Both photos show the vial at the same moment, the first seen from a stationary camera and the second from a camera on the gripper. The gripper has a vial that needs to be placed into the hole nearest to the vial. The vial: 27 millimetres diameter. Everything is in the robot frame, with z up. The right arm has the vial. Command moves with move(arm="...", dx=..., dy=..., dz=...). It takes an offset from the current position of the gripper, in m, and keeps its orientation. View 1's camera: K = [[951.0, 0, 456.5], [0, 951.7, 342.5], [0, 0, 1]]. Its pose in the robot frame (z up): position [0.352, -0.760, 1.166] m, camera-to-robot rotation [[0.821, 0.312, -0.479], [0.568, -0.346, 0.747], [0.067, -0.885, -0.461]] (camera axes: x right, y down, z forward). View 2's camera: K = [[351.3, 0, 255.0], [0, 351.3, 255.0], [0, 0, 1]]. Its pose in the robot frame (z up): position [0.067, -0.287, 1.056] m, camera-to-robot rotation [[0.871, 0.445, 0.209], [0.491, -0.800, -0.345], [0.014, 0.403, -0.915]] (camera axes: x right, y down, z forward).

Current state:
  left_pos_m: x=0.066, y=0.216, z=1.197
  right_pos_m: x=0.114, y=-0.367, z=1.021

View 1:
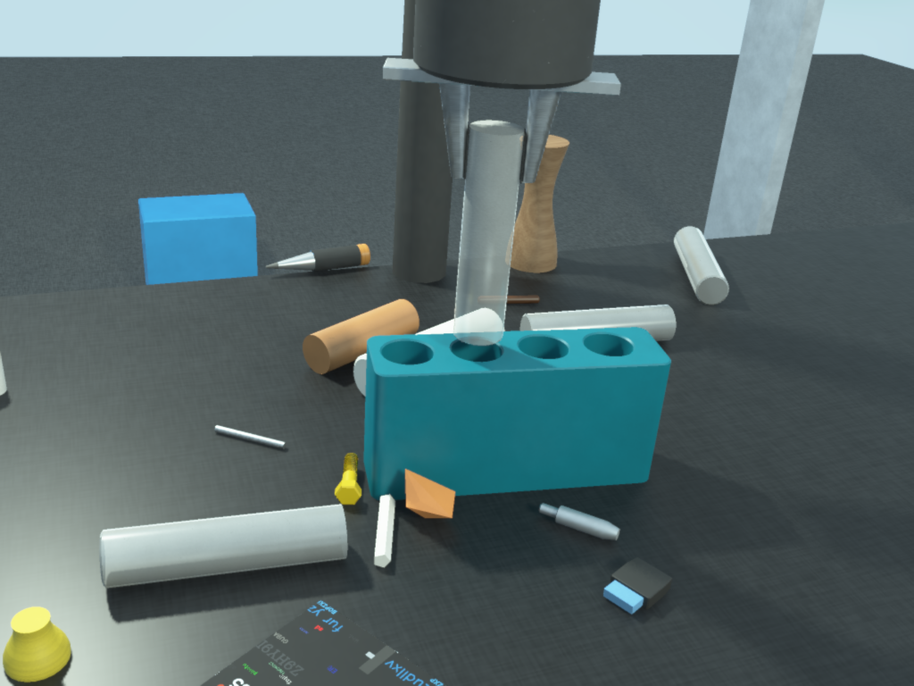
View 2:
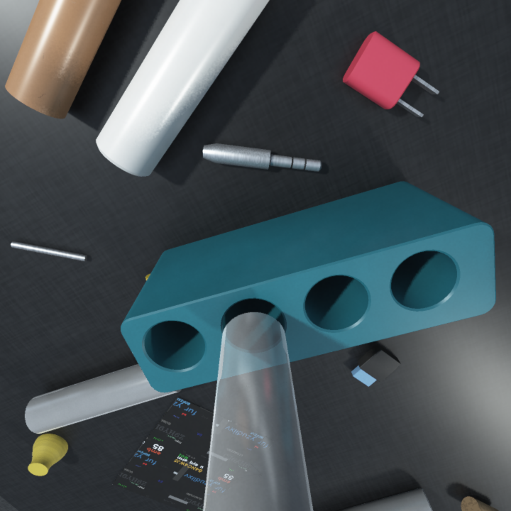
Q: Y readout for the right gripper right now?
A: -0.367 m

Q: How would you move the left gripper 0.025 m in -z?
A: move(arm="left", dx=0.000, dy=0.000, dz=-0.025)

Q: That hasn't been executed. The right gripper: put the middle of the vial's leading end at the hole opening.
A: move(arm="right", dx=0.000, dy=0.000, dz=-0.008)
